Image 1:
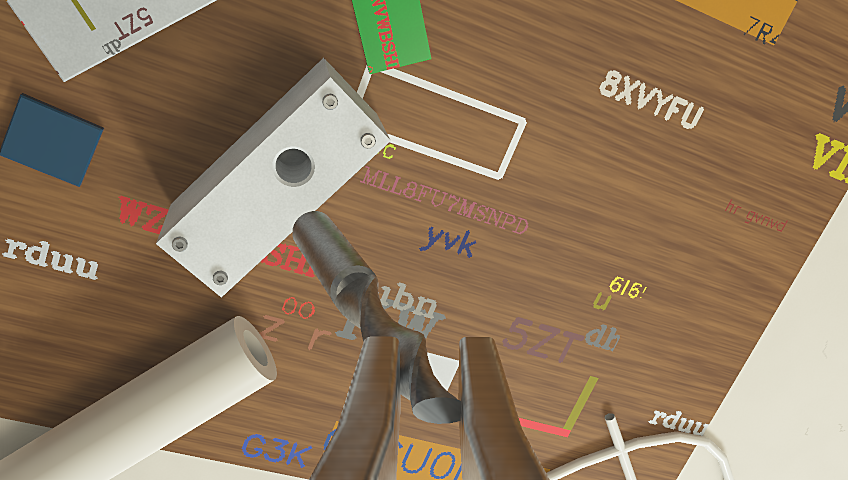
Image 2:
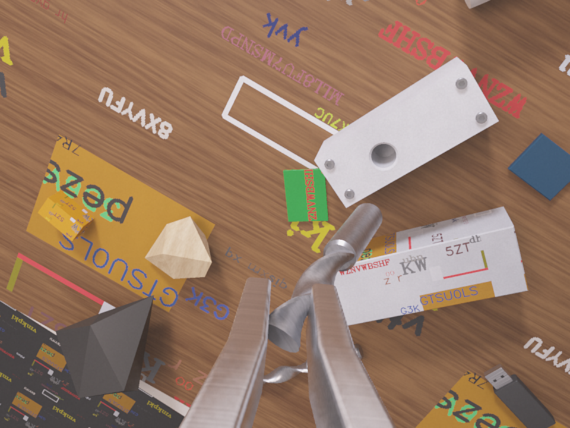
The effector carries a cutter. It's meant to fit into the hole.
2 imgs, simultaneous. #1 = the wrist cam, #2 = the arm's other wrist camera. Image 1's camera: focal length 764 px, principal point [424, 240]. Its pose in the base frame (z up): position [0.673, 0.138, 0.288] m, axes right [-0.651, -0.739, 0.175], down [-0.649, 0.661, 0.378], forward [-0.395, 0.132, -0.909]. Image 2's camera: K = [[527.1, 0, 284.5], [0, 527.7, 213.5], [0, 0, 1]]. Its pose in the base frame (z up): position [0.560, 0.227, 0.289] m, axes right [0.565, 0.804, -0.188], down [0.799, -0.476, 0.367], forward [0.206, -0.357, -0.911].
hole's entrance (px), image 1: [293, 166]
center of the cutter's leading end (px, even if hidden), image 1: [312, 229]
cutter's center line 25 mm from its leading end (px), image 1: [339, 267]
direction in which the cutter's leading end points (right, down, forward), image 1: [-0.37, -0.35, 0.86]
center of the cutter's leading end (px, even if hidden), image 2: [368, 215]
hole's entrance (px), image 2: [383, 156]
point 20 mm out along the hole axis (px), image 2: [382, 168]
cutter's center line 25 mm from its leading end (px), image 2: [349, 241]
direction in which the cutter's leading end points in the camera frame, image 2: [0.38, -0.33, 0.86]
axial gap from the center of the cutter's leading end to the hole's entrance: 0.0682 m
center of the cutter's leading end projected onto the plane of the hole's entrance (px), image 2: [374, 163]
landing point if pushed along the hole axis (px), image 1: [303, 154]

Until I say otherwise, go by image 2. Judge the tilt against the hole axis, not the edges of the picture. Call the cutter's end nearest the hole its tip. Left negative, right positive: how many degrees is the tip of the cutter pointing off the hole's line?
12°

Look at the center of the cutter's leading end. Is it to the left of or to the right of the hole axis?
left

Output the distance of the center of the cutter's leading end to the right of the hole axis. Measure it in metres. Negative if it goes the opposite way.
-0.0039

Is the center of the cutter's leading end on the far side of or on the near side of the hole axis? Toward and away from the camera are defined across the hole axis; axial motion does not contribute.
far side
